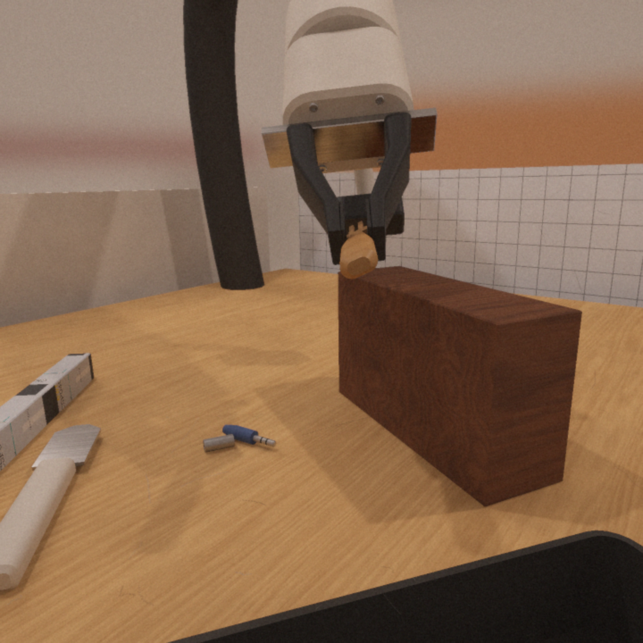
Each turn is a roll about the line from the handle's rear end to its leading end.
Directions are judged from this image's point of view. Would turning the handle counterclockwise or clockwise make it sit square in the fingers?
clockwise

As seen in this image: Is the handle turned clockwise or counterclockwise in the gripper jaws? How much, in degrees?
counterclockwise, 20 degrees

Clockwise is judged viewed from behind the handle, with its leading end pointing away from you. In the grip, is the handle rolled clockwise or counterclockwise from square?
clockwise
